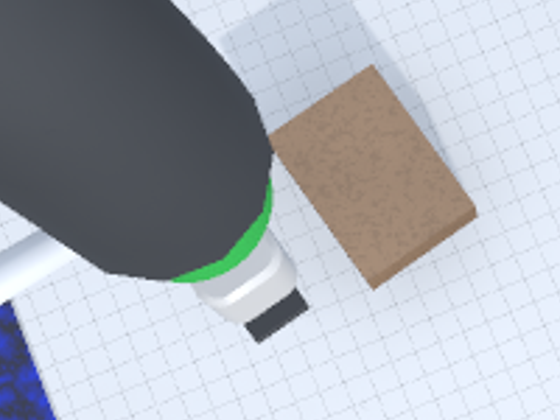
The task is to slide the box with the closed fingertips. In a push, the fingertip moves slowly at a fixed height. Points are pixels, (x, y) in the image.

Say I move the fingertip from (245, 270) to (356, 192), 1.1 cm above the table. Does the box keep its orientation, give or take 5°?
Yes.
